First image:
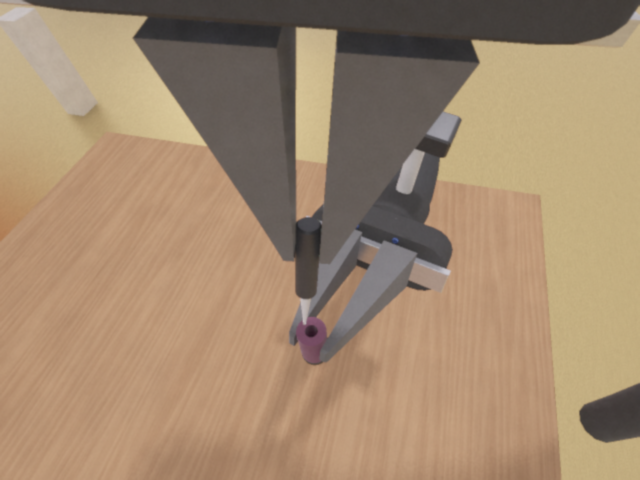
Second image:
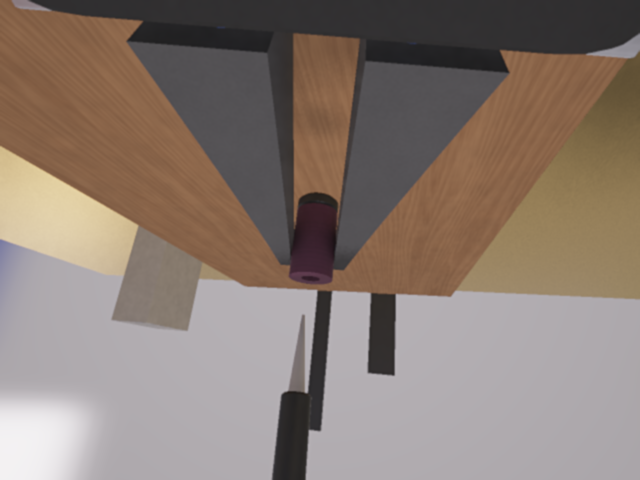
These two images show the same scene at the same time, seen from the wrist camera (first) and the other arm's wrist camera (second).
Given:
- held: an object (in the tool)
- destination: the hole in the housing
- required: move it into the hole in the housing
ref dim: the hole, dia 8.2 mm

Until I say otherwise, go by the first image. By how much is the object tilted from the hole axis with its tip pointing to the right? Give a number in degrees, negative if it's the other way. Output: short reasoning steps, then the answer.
Tip at [304, 323]
50 mm back along its center line: [306, 266]
If it were straight, that would be at [294, 279]
The difference has a component of 14.6 px to the right
At about 2.13 px/mm, that's 14.6 / 2.13 = 6.9 mm
Its back end leans asin(6.9 / 50) = 8° that way, so its tip points to the left
Answer: -8
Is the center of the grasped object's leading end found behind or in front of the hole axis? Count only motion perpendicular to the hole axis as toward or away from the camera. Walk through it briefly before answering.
The first image: tip at [304, 323], hole at [311, 331]
The second image: tip at [303, 315], hole at [310, 278]
Let g be the gap along the axis, d the offset away from the first image's camera, and s the offset to the right in the first image
s ≈ -3.0 mm
In the first image it looks 4.8 mm out along the axis: 0.39 g + 0.92 d + 0.02 s = 4.8
In the second image it looks 15.4 mm out along the axis: 0.96 g - 0.2 d - 0.18 s = 15.4
Solving: g = 15.2 mm, d = -1.2 mm
Answer: in front
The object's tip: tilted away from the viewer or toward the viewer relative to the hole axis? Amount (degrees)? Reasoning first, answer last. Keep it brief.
If it were straight, the object would be seen about 24° from end-on
It's seen about 32° from end-on
Its back end leans 32 - 24 = 8° away from the viewer, so its tip points toward the viewer
Answer: toward, 8 deg
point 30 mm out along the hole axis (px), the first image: [307, 309]
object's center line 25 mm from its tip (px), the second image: [297, 378]
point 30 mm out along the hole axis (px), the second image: [302, 351]
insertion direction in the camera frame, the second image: [0.09, -0.92, 0.38]
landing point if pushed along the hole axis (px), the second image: [307, 280]
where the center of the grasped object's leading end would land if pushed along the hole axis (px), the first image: [306, 333]
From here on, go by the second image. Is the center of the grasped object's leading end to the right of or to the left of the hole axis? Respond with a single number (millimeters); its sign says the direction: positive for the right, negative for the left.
-1.4
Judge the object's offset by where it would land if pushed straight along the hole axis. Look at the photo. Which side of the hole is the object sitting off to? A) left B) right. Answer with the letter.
A
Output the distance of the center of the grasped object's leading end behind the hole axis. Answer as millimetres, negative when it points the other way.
+2.9
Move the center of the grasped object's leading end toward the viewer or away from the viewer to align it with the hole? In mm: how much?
toward, 2.9 mm
